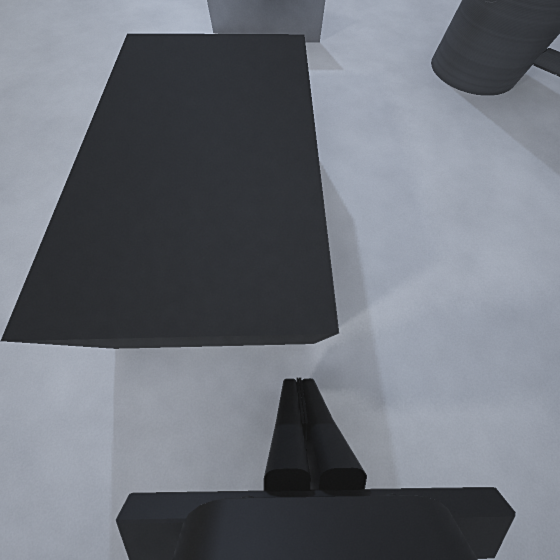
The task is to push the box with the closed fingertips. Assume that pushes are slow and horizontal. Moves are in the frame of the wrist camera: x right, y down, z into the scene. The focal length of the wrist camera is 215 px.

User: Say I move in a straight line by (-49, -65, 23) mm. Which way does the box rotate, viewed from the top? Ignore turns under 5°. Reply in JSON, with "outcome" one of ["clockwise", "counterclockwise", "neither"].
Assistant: {"outcome": "clockwise"}
